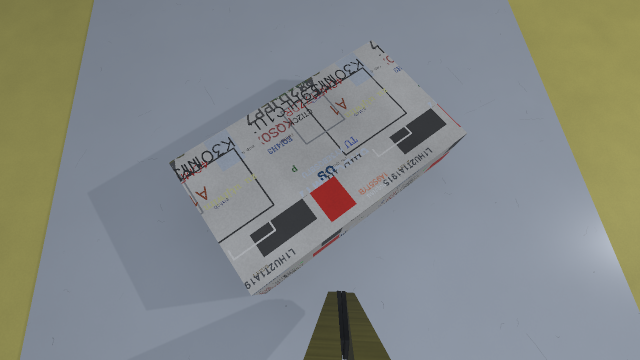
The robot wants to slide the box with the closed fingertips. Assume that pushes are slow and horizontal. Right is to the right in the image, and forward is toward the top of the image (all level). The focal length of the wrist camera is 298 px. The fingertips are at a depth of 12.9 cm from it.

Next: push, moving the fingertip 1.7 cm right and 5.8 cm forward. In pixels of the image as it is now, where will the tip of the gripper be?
(371, 174)

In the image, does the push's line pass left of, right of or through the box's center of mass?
Right of it

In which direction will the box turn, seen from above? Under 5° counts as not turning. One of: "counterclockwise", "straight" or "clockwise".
counterclockwise

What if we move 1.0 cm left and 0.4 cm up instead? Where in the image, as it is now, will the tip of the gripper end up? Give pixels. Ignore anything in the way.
(317, 298)

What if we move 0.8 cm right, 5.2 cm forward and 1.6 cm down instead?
(350, 194)

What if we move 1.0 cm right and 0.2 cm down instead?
(363, 298)
